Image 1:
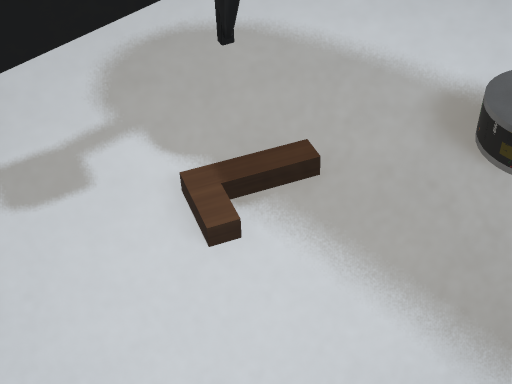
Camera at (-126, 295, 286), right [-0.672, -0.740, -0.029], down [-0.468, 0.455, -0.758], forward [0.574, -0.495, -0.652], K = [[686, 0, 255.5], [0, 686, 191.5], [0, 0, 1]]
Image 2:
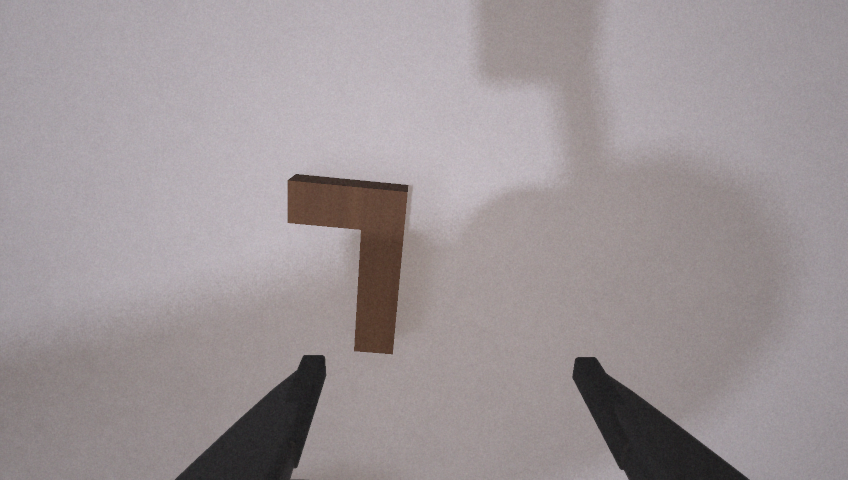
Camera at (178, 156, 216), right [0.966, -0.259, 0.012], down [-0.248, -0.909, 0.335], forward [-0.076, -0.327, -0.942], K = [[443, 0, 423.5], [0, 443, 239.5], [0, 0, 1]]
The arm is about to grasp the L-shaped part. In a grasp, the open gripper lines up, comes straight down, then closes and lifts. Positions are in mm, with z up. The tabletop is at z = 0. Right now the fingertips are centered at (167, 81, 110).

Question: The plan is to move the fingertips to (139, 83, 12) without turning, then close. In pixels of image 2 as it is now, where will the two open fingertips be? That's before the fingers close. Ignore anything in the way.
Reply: (310, 255) and (452, 257)

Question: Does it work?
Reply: Yes
